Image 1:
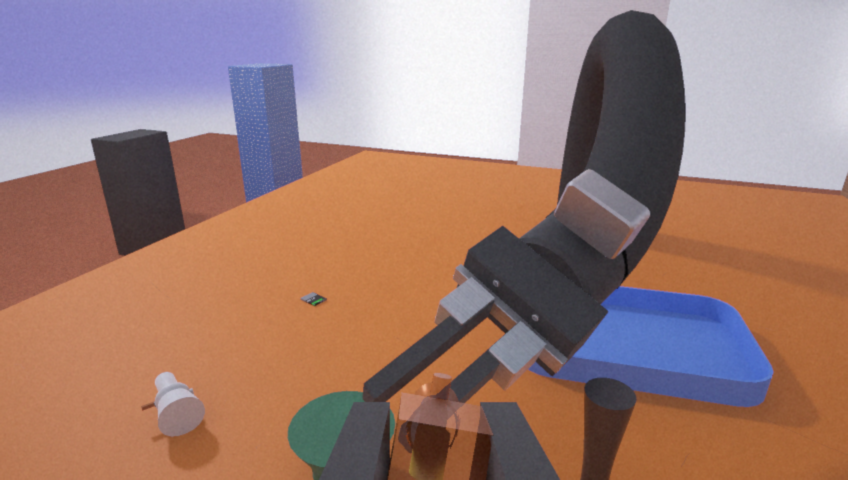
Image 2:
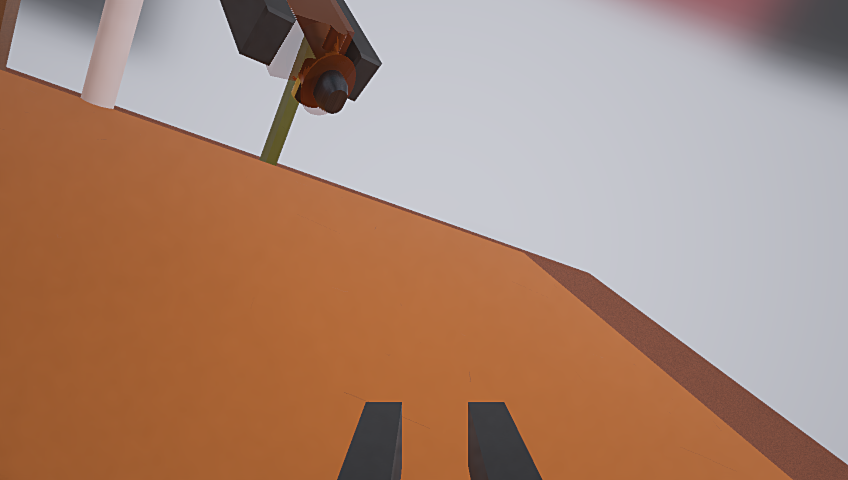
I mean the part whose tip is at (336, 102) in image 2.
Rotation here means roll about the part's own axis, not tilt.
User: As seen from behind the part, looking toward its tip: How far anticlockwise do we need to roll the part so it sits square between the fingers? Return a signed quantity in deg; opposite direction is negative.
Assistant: 10
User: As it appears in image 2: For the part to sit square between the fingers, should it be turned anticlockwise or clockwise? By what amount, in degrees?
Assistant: Clockwise, 10°
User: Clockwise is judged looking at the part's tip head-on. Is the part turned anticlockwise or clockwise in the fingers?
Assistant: Anticlockwise
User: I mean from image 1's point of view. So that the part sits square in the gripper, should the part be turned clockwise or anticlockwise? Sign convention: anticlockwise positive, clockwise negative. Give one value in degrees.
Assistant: 10
